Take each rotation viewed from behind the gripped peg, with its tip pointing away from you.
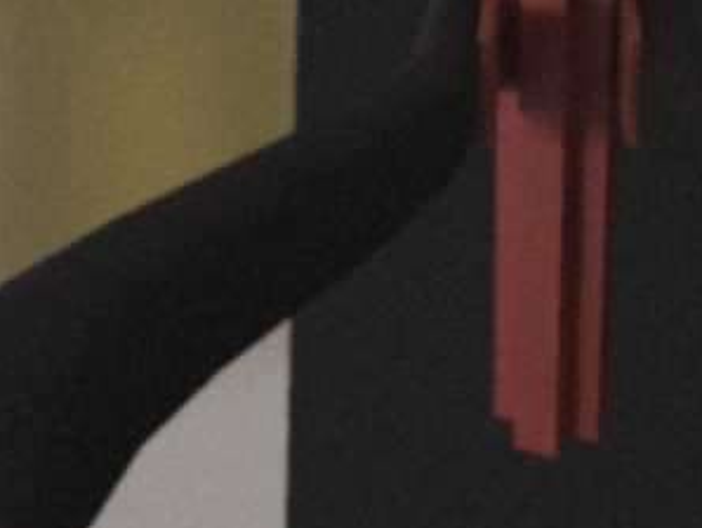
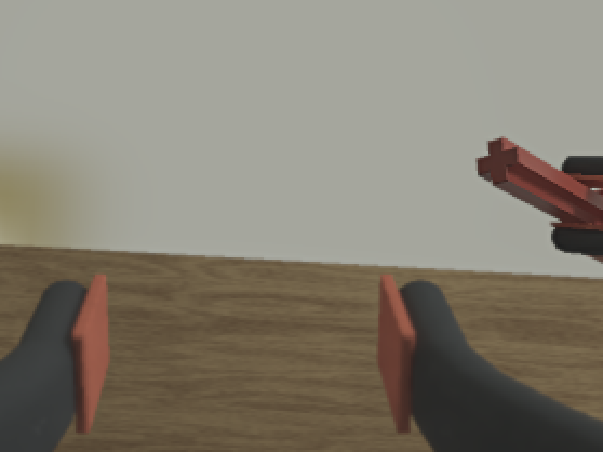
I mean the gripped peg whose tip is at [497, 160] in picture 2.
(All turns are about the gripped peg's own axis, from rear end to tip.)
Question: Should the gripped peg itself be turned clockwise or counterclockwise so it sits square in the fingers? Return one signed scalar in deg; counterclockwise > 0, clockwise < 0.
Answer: 18
